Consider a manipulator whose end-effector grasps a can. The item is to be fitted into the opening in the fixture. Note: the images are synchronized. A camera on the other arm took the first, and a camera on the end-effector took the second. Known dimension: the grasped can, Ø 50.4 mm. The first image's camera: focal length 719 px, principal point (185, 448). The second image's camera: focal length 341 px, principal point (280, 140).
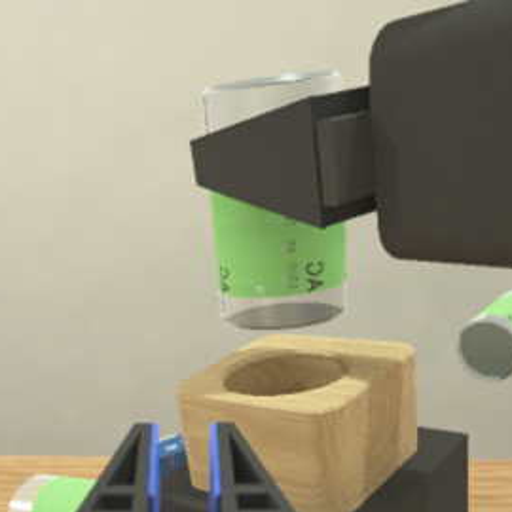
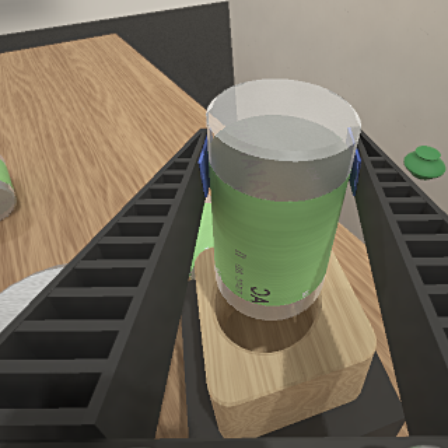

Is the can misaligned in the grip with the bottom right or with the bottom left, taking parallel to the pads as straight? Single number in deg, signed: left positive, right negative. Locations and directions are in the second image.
4

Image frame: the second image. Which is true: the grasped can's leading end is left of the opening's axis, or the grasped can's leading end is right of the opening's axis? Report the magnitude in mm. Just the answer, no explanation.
2.1 mm right
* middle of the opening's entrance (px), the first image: (284, 370)
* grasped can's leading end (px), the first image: (283, 315)
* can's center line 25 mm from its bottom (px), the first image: (280, 252)
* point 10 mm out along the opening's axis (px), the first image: (281, 347)
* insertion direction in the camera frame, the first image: [0.16, 0.90, 0.42]
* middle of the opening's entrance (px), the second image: (266, 295)
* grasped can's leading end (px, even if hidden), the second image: (270, 268)
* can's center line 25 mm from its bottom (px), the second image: (273, 232)
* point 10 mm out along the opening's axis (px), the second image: (266, 283)
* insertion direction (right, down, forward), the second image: [-0.01, 0.83, 0.56]
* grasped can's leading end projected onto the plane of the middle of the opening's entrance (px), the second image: (270, 297)
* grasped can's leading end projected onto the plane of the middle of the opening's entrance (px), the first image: (289, 369)

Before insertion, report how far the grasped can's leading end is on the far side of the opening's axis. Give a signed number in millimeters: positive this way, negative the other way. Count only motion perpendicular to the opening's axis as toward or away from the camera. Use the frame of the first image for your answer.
0.6
